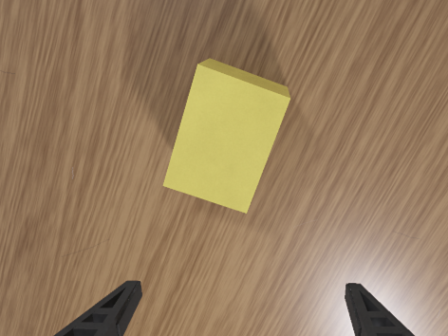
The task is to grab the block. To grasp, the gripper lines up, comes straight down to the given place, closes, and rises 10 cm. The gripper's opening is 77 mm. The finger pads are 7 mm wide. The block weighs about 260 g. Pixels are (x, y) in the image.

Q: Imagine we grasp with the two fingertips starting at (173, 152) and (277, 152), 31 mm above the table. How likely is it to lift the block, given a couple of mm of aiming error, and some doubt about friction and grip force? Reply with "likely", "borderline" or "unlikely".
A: borderline
